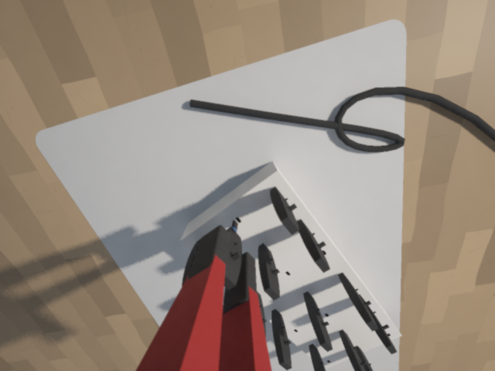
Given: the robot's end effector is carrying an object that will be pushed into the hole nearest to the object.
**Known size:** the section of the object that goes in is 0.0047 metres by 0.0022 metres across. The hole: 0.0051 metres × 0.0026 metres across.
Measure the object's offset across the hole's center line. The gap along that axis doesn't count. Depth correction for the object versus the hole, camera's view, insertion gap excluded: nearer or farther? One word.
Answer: nearer
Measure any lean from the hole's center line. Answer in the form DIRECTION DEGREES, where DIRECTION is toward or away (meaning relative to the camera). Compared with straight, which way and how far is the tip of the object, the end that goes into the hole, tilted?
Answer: away 3.7
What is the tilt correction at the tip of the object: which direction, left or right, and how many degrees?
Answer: Left, 3.3°
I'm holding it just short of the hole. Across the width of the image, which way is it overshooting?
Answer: To the left.
